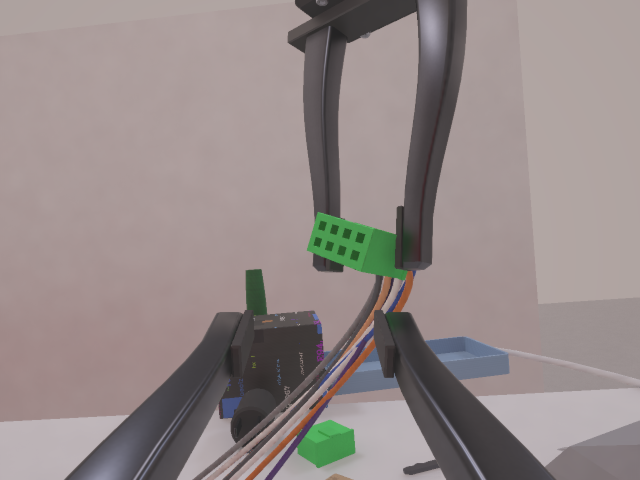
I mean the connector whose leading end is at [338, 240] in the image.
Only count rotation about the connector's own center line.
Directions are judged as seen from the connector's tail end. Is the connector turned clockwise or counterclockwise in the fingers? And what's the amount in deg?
18° counterclockwise
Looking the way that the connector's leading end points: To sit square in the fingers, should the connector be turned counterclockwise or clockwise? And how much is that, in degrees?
18° clockwise
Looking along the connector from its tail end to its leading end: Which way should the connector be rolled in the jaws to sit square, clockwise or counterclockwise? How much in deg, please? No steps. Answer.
18° clockwise
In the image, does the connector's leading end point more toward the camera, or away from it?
Toward
